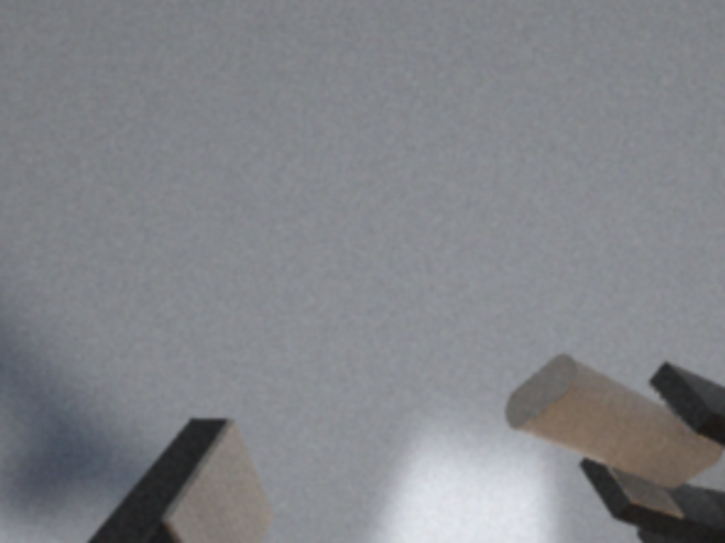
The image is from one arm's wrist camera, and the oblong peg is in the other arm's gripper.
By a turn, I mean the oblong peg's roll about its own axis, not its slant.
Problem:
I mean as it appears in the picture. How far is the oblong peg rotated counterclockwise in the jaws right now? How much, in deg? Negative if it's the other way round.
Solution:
-15
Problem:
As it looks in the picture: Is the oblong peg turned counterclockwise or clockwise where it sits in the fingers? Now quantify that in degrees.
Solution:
Clockwise, 15°
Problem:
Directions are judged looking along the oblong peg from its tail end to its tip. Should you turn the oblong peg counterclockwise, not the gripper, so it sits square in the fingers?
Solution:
No
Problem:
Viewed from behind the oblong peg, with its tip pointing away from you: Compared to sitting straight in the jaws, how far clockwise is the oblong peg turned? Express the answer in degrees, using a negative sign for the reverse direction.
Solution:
-15
